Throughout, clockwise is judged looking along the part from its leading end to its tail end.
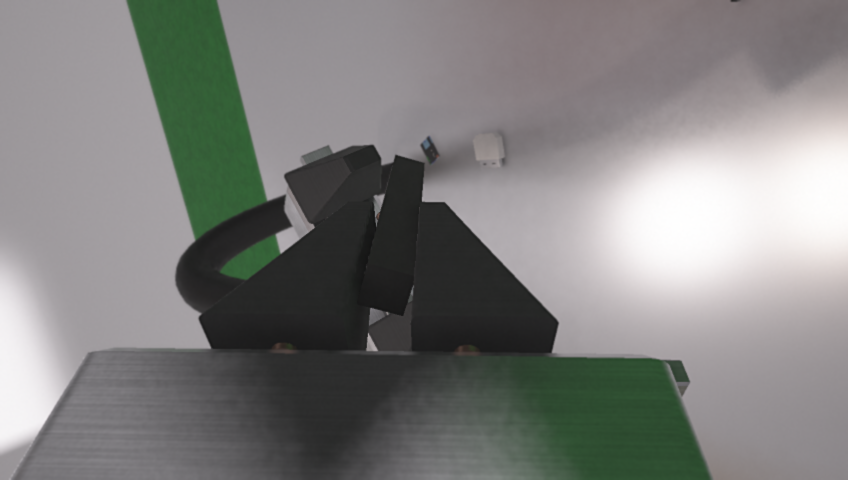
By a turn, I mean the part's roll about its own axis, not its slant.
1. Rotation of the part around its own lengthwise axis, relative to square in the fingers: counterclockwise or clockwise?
Counterclockwise
